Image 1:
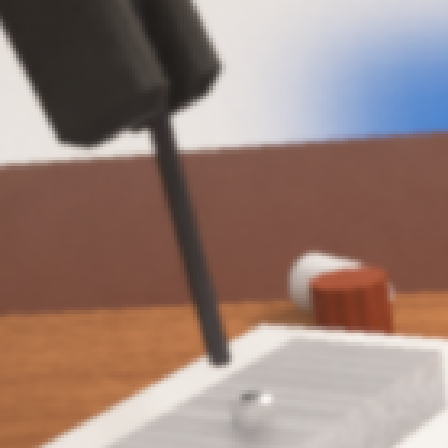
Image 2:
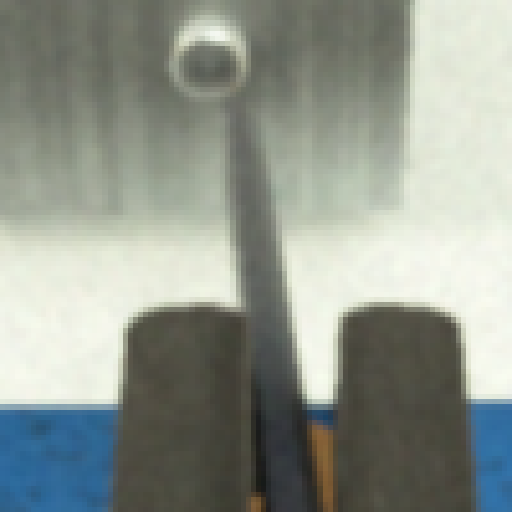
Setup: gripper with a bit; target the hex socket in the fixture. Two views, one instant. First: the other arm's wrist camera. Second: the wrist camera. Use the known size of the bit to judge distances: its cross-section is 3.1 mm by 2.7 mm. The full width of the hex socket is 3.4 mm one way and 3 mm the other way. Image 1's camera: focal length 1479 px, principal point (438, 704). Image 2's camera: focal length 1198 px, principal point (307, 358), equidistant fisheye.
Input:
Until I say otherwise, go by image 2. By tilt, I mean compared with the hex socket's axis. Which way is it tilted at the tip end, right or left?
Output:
left

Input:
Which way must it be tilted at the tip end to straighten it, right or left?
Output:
right

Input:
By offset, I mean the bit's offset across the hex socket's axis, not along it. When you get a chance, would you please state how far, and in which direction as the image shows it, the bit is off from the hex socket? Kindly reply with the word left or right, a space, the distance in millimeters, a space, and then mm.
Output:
right 3 mm

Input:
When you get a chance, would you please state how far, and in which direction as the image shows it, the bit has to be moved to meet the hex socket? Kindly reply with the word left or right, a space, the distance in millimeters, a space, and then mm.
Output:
left 3 mm

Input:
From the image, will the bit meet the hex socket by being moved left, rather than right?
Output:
Yes

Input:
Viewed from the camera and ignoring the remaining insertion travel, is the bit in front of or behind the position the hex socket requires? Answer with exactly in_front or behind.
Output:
behind
